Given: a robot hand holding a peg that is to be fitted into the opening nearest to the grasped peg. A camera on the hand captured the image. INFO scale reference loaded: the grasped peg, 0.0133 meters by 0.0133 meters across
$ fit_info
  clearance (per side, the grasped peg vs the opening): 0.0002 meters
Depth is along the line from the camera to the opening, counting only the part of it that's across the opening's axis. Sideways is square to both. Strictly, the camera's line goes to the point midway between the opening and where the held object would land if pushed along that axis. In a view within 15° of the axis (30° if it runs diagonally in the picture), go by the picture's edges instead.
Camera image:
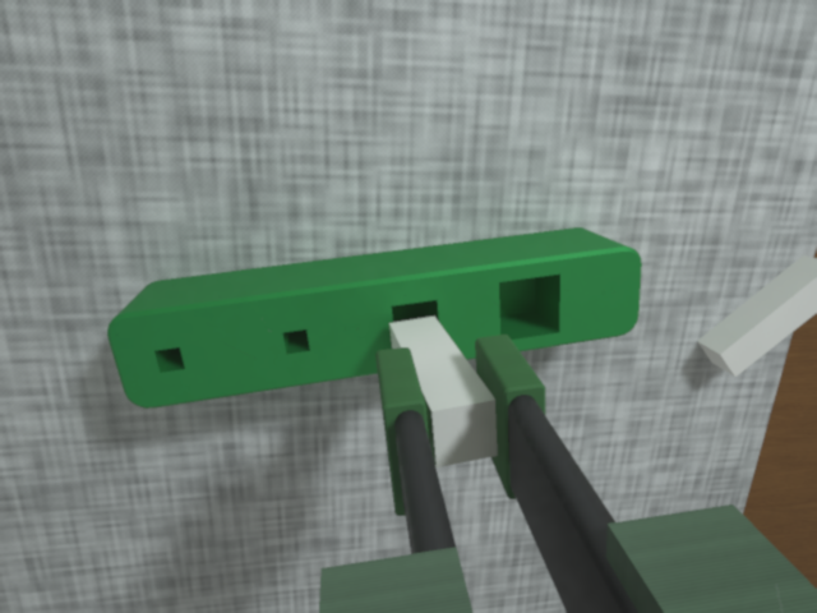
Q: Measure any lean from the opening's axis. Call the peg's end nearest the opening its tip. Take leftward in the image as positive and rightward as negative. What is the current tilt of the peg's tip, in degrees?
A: 2°
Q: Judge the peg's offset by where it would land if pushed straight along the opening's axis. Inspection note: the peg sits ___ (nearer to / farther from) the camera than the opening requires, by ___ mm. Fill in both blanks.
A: Farther from, 3.3 mm
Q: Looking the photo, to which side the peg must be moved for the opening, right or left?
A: Right
